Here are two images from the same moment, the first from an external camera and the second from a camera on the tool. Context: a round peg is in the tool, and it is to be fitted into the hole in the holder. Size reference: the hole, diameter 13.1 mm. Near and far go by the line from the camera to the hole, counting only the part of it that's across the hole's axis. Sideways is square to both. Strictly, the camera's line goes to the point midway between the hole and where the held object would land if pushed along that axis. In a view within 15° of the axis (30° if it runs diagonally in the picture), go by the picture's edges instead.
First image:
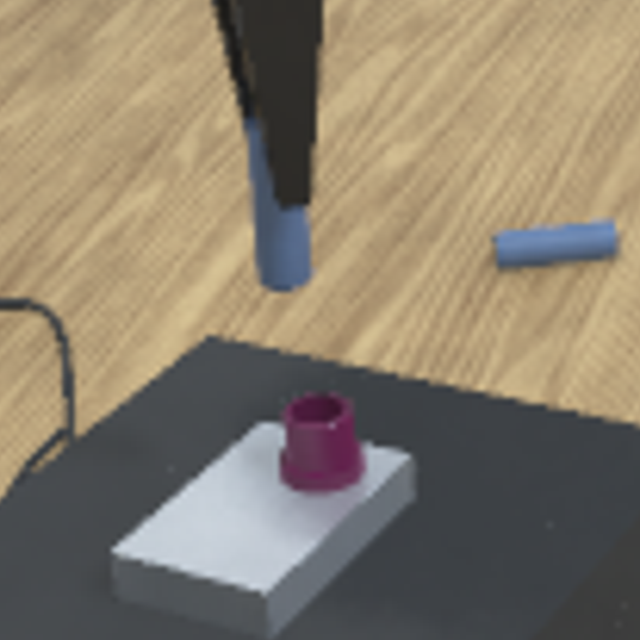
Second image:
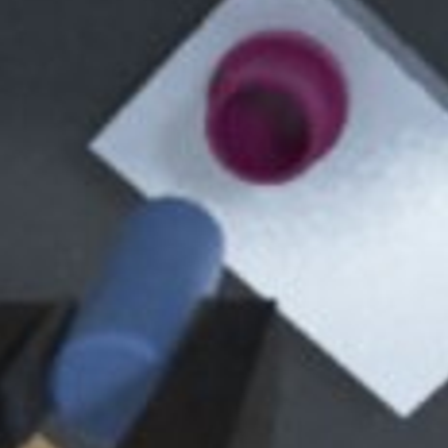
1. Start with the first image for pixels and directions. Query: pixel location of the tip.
[284, 279]
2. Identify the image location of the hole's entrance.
[317, 409]
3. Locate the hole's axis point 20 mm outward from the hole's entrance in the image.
[310, 330]
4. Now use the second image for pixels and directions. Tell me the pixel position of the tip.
[173, 242]
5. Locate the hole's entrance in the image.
[263, 131]
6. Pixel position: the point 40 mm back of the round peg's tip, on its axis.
[112, 393]
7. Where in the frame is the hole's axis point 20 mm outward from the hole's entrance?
[235, 183]
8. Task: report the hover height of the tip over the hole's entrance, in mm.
31 mm
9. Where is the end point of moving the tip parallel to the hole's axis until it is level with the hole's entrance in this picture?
[223, 156]
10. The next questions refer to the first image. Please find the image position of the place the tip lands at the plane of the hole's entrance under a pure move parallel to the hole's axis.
[296, 401]
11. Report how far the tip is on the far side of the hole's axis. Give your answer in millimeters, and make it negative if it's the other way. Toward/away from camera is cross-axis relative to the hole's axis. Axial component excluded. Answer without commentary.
5
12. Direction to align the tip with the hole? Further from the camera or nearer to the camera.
Nearer
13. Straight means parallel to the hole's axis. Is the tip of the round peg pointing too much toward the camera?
No
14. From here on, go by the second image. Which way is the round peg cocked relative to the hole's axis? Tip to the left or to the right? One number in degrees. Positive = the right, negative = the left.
-3
